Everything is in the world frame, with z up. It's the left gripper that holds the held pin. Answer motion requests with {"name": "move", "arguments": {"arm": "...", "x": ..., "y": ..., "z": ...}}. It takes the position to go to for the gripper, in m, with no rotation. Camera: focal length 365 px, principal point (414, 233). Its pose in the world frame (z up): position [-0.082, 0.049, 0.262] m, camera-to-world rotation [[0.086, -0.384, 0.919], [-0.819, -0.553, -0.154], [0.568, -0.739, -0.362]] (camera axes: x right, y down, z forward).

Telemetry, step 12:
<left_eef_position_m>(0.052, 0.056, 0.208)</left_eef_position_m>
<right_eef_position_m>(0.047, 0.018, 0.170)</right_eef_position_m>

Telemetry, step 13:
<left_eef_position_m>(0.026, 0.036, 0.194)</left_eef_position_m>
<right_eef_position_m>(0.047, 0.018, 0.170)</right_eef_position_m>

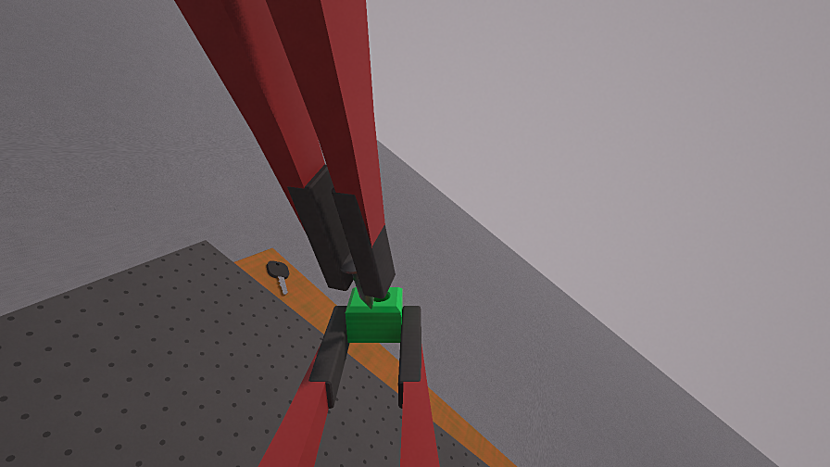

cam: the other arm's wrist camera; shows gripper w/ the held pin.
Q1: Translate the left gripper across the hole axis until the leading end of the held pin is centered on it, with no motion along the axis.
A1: {"name": "move", "arguments": {"arm": "left", "x": 0.035, "y": 0.035, "z": 0.195}}
